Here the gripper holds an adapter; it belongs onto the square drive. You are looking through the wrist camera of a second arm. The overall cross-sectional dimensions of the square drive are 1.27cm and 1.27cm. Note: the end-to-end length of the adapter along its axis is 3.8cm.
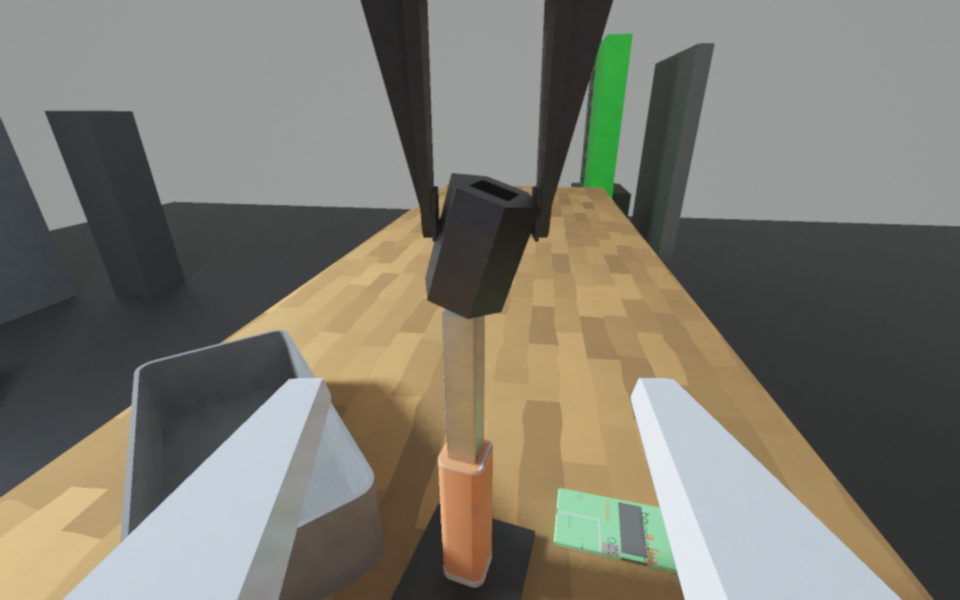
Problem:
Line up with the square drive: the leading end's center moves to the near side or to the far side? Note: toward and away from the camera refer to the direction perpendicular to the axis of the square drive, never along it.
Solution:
far side

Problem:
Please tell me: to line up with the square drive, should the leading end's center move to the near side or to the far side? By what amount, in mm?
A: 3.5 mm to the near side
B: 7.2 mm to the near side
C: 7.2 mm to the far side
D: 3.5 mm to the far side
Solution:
D

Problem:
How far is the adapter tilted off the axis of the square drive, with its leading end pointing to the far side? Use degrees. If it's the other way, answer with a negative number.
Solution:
+6.8
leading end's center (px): (462, 295)
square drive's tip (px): (463, 309)
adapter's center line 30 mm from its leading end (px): (487, 215)
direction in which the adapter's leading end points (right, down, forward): [-0.28, 0.83, 0.48]
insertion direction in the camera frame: [0.00, 0.91, 0.41]
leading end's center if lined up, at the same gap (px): (463, 291)
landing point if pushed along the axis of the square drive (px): (462, 313)
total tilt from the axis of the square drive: 17.2°
